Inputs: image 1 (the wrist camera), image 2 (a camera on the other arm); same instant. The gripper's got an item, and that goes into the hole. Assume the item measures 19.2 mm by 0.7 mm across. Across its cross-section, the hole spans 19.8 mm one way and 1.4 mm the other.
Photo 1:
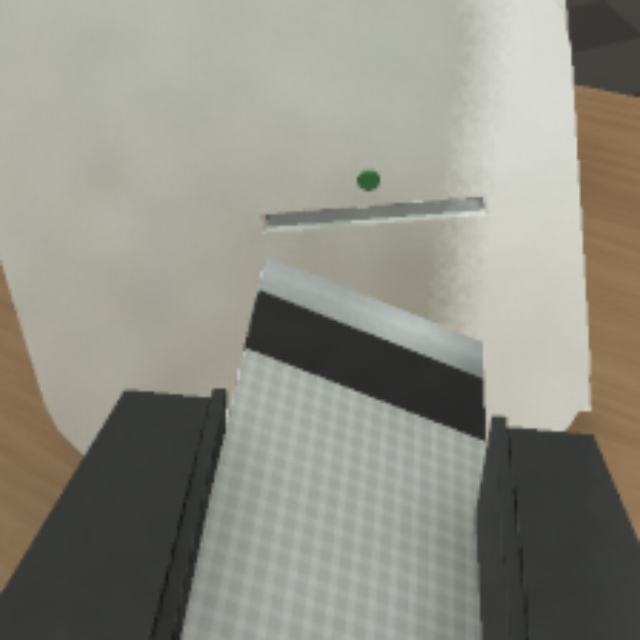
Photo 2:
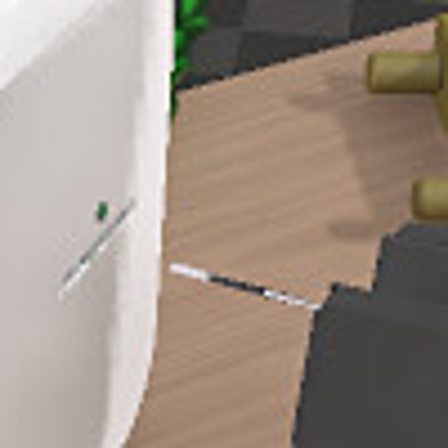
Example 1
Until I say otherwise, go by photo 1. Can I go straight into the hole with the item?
Not yet. Roll the item 31.3 deg anticlockwise, as seen from its back end. Shift the item 1 mm nearer to the camera. Then guide it straight in.

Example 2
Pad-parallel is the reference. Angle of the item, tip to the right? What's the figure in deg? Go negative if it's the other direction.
1.4

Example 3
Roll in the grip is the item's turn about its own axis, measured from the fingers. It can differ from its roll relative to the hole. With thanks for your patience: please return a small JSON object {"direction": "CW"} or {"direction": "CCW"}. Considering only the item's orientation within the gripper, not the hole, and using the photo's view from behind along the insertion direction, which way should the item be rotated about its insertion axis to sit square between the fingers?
{"direction": "CCW"}

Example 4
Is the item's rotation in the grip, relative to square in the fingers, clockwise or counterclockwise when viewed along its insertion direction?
Clockwise

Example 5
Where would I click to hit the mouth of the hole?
(374, 214)

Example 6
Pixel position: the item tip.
(374, 302)

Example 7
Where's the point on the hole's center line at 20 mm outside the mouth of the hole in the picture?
(363, 378)

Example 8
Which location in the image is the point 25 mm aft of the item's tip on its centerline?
(347, 590)

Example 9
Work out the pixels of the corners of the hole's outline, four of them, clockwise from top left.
(264, 216), (483, 199), (484, 212), (267, 229)

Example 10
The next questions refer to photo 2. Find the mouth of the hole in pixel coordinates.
(99, 245)

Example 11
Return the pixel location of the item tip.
(198, 273)

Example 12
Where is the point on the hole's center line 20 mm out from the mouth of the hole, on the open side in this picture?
(280, 289)

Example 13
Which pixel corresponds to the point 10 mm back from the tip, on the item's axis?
(289, 299)

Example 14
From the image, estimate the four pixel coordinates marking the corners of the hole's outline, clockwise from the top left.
(135, 197), (135, 209), (60, 296), (60, 283)

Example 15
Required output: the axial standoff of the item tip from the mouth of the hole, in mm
11 mm

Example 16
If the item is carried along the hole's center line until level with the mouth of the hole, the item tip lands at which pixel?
(100, 249)

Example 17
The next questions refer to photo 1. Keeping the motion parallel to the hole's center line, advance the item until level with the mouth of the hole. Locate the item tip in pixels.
(379, 220)

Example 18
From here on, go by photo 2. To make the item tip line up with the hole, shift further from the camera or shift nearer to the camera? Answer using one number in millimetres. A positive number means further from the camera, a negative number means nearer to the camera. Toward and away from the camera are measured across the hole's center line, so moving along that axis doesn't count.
-1
